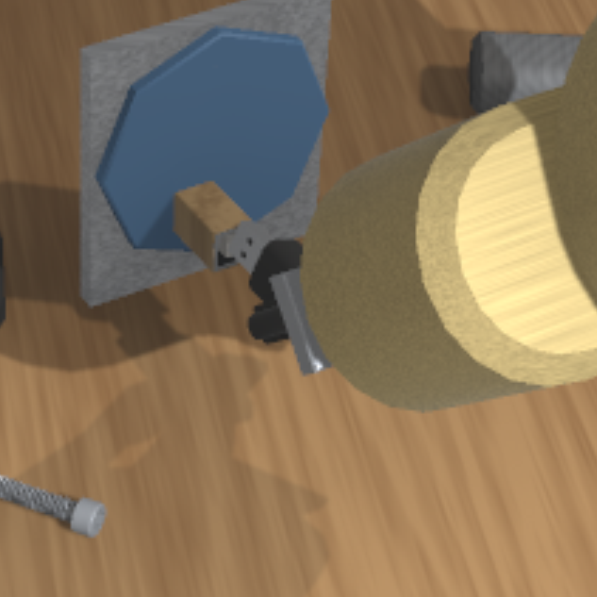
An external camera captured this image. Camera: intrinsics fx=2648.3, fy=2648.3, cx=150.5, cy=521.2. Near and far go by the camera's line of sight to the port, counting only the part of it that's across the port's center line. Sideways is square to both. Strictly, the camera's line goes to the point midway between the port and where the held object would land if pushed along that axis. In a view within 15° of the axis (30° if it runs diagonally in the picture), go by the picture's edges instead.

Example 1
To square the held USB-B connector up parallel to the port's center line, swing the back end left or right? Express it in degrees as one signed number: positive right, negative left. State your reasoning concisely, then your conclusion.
Tip at (246, 235)
10 mm back along its center line: (269, 259)
If it were straight, that would be at (269, 259)
The difference has a component of 0.0 px right
At about 4.47 px/mm, that's 0.0 / 4.47 = 0.0 mm
Its back end leans asin(0.0 / 10) = 0° that way
Answer: 0
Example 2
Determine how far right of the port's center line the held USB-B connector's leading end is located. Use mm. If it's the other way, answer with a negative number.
4.0
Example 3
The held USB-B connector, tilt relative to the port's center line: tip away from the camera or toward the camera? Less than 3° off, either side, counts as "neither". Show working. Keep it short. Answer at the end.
If it were straight, the held USB-B connector would be seen about 48° from end-on
It's seen about 48° from end-on
Its back end leans 48 - 48 = 0°
Answer: neither
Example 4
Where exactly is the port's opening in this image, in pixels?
(232, 247)
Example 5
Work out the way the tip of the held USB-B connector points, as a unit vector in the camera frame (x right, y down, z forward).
[-0.49, -0.60, 0.63]
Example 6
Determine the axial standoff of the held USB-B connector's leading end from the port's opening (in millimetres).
0.2 mm
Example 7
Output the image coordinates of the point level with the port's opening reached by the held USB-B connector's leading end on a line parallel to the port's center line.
(245, 235)
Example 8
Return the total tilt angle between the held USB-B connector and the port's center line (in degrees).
0°
